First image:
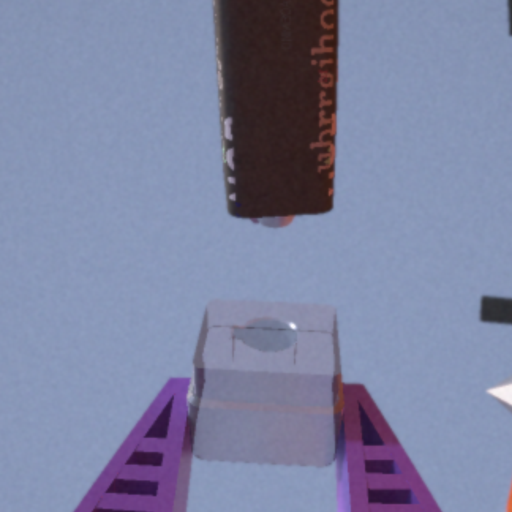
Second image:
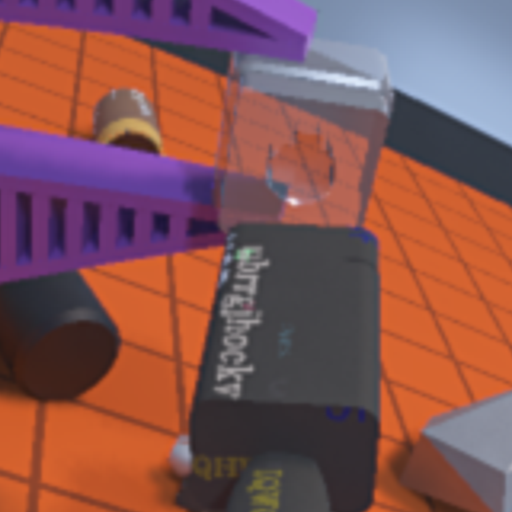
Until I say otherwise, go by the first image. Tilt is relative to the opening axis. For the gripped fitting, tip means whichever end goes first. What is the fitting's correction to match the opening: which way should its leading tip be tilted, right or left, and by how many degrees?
Left, 3 degrees
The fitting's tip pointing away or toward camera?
away
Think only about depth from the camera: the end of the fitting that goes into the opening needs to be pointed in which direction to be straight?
Toward the camera
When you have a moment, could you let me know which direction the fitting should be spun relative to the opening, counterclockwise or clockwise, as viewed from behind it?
Clockwise
